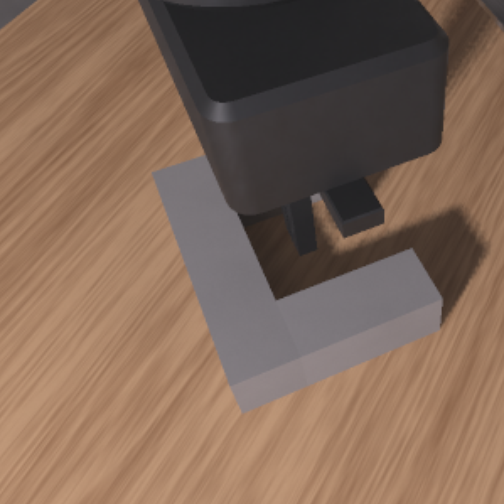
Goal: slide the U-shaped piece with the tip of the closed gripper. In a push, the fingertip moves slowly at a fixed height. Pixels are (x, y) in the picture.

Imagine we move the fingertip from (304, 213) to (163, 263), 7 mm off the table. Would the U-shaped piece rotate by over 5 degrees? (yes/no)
yes
